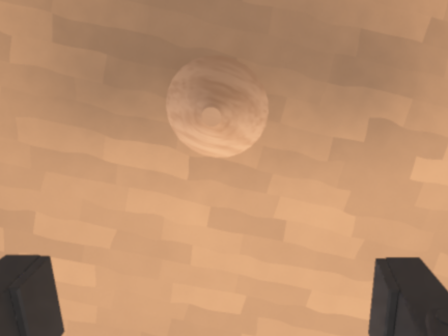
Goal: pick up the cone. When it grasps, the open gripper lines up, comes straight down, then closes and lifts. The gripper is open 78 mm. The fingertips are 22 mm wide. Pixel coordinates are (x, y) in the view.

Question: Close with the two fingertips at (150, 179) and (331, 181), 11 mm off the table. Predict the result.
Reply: The fingers miss it, and close on air.
